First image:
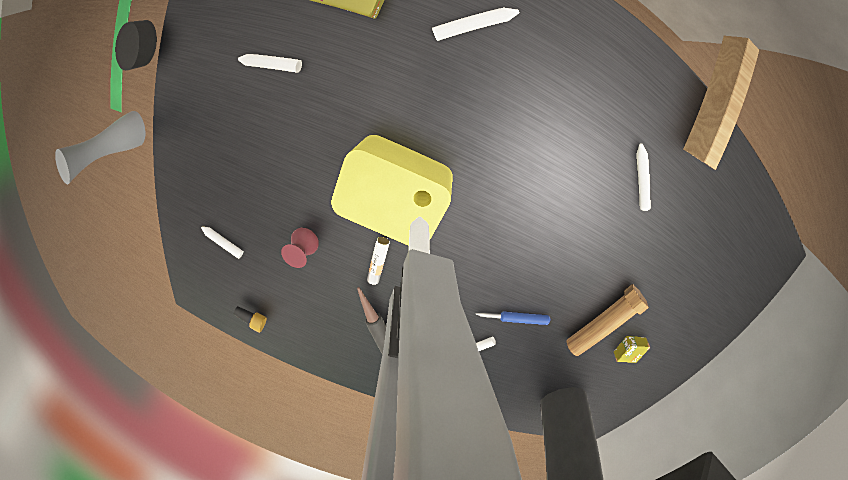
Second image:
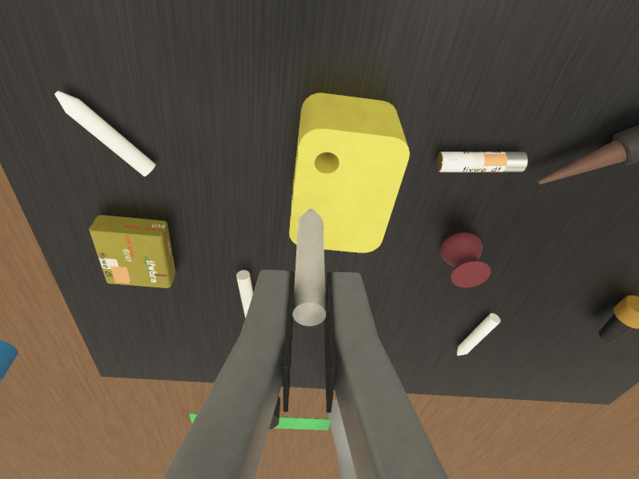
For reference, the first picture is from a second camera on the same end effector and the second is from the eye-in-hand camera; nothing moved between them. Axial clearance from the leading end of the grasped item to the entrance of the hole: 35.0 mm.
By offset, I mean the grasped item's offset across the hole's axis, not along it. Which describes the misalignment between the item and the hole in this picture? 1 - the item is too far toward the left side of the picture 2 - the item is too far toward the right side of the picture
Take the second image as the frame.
1

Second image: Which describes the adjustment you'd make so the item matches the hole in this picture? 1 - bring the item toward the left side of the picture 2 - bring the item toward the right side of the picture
2

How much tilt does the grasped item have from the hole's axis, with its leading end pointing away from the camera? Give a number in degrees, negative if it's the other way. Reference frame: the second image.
7

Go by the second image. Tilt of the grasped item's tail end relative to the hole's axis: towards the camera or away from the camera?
towards
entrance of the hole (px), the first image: (422, 198)
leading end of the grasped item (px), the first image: (419, 218)
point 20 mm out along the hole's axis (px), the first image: (418, 214)
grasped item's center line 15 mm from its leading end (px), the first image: (419, 235)
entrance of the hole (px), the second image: (326, 163)
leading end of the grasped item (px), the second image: (310, 211)
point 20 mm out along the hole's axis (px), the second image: (327, 189)
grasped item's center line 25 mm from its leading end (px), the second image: (310, 251)
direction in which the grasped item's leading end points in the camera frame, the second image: [-0.01, -0.58, 0.81]
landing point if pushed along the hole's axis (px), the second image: (311, 161)
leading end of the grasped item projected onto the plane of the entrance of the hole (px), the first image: (427, 189)
